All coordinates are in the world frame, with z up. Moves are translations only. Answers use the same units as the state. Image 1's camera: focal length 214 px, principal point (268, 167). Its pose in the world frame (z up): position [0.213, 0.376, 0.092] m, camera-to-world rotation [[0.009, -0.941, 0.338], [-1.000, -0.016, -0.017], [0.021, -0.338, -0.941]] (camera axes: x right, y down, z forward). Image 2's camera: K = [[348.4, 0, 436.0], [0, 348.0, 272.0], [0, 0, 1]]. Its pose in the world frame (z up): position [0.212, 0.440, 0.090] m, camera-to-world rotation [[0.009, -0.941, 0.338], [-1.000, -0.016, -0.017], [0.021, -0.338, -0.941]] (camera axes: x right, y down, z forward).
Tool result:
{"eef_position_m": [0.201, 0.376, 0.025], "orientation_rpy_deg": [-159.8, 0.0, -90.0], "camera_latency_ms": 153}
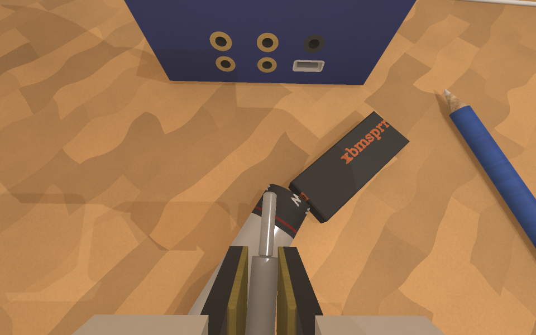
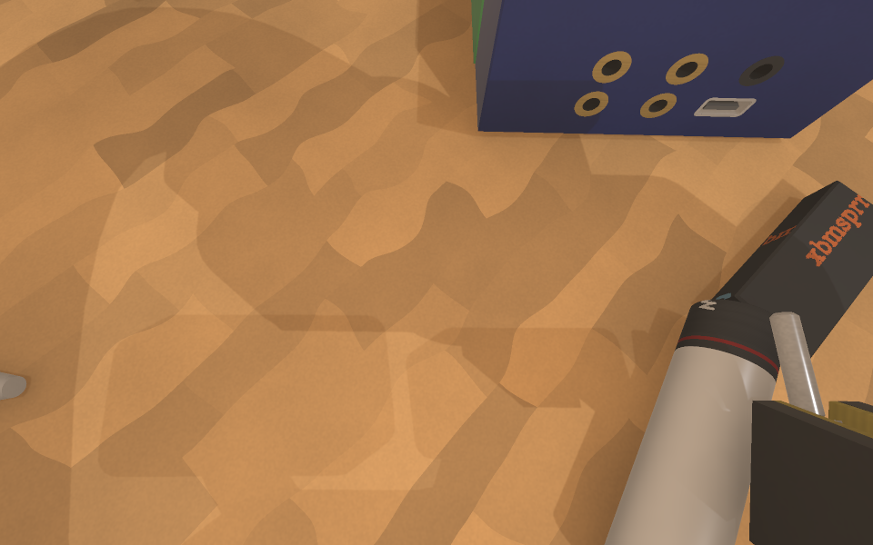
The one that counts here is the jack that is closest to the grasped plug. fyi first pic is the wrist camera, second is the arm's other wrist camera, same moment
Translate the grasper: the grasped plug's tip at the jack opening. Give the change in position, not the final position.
[0.064, 0.001, -0.002]
